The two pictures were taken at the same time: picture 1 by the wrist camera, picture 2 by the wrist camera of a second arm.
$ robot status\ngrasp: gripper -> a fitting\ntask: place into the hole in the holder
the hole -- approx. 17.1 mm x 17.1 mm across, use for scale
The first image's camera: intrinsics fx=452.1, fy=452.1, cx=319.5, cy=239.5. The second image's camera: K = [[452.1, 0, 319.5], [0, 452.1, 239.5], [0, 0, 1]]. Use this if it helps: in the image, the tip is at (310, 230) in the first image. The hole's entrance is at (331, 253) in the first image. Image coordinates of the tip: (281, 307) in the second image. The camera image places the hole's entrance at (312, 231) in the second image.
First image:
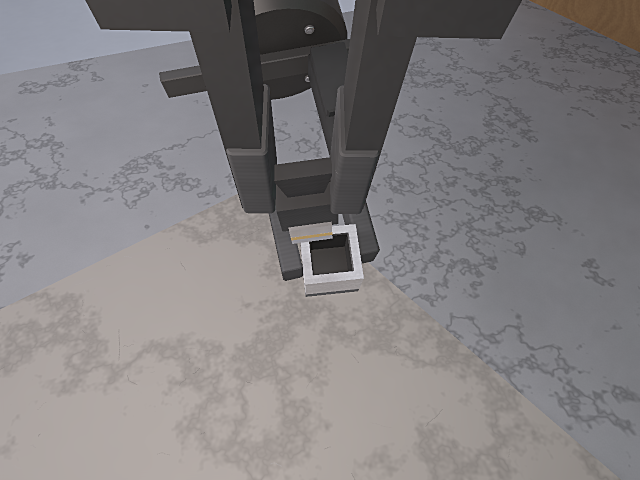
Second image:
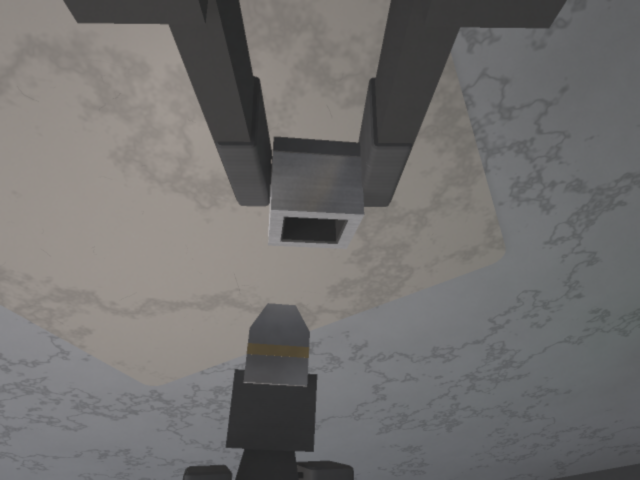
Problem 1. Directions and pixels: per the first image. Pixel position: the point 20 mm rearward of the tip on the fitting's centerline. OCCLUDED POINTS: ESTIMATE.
(307, 209)
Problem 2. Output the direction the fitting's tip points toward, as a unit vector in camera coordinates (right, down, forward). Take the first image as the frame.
[0.03, 0.35, 0.93]
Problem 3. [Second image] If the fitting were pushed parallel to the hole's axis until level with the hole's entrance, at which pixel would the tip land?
(283, 226)
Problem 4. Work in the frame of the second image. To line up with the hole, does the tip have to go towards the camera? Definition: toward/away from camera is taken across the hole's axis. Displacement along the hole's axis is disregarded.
No
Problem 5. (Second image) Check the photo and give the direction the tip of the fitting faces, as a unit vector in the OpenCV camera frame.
[0.05, -0.91, 0.41]
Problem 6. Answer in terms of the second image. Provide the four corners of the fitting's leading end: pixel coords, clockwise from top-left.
(267, 303), (295, 305), (294, 312), (267, 310)
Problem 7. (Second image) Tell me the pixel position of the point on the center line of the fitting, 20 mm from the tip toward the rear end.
(274, 385)
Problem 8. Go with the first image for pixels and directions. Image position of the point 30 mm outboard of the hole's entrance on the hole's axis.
(334, 228)
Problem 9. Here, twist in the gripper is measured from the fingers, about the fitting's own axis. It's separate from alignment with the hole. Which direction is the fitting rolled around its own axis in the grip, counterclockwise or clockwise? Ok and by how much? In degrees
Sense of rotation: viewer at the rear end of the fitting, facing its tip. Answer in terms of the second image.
7° counterclockwise
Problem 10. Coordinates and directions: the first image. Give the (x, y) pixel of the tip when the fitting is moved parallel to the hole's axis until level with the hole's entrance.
(310, 250)
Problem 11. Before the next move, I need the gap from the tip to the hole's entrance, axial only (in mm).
24.1
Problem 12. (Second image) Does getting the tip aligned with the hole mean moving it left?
No
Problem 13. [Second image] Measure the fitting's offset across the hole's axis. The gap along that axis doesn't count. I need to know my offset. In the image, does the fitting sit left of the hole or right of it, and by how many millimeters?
Left of it, 8.6 mm
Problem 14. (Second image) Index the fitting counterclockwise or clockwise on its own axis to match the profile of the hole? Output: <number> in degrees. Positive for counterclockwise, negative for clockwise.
-1
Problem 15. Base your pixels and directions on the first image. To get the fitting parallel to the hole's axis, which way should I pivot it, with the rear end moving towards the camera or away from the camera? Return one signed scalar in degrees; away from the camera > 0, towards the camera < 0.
0
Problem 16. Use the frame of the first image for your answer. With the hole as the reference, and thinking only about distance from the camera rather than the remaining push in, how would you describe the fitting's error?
Further from the camera than the target
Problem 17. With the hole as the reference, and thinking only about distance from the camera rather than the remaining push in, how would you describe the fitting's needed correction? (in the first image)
Closer to the camera
